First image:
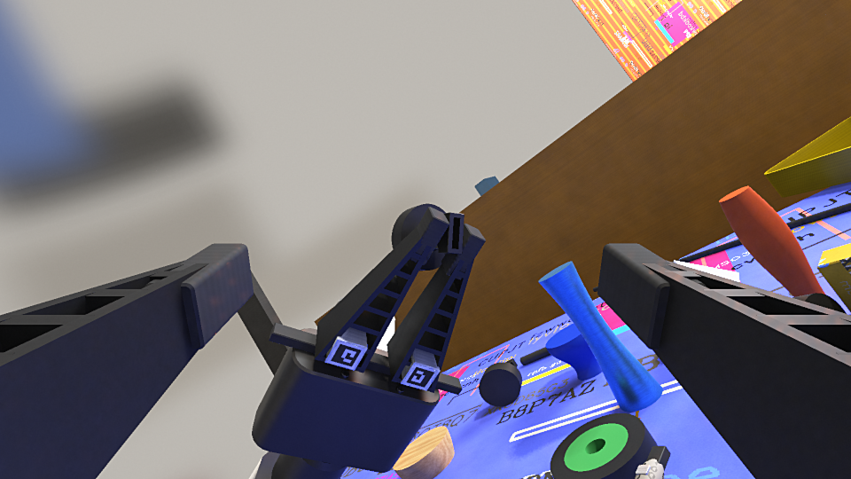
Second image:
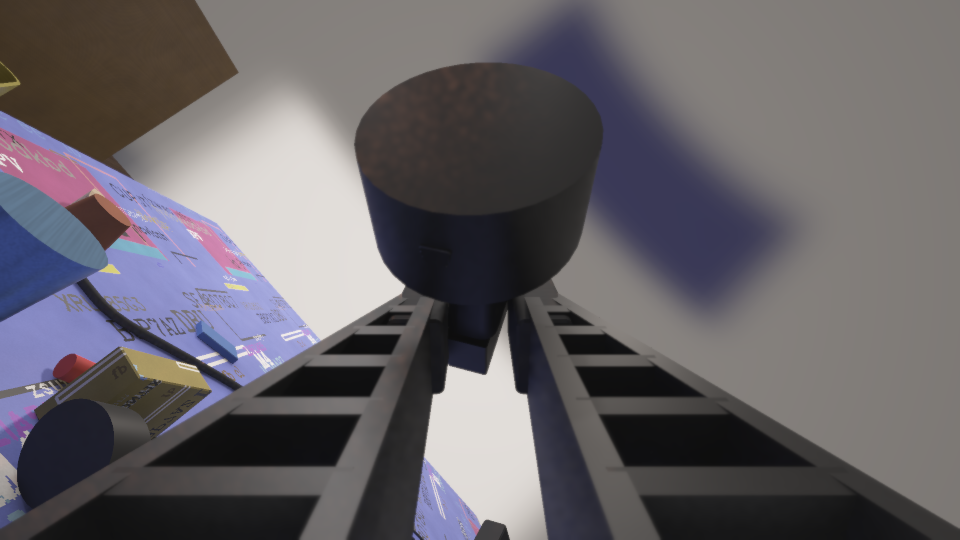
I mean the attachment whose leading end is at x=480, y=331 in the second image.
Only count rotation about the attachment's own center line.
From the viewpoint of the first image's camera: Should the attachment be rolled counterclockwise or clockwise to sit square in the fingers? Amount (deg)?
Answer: Clockwise, 16.5°

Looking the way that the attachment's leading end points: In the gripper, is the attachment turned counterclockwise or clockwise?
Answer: Clockwise
